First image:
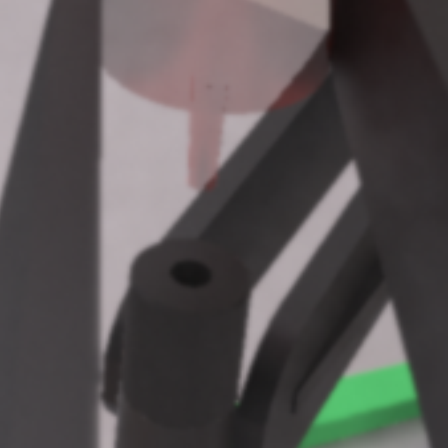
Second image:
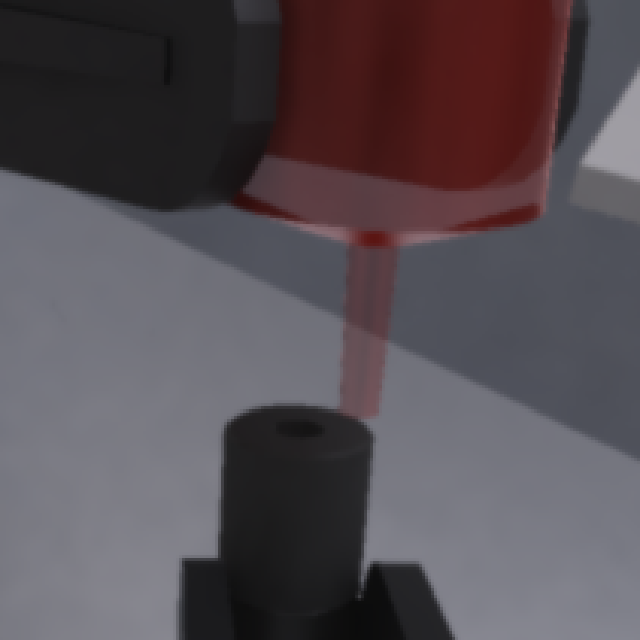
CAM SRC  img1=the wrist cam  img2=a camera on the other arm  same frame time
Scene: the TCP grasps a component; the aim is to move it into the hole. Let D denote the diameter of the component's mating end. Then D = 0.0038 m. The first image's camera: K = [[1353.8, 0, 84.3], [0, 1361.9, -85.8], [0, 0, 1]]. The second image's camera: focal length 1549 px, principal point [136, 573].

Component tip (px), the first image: [201, 182]
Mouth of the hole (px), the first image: [191, 273]
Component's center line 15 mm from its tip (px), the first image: [211, 59]
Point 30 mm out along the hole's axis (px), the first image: [220, 6]
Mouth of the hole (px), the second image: [299, 428]
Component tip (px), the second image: [358, 412]
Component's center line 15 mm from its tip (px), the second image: [376, 214]
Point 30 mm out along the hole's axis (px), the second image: [324, 49]
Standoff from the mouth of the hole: 4.6 mm
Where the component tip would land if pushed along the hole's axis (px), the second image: [353, 468]
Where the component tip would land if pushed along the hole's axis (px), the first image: [197, 219]

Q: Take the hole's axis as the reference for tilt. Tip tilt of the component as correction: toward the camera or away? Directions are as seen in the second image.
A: As correction, the tip should be tilted 2° away from the camera.

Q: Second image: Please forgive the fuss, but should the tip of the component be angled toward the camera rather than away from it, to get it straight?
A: No

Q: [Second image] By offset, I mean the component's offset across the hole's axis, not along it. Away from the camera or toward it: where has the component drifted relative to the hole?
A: Toward it

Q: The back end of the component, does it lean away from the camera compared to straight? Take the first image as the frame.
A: No

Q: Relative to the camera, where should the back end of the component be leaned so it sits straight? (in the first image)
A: Away from the camera

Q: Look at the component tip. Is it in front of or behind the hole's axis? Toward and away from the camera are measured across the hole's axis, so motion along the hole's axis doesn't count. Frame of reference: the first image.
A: Behind

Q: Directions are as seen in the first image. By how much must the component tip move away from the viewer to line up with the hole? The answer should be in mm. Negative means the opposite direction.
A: -9.4

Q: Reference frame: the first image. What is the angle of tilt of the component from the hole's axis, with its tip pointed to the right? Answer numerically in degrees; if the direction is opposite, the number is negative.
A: 1
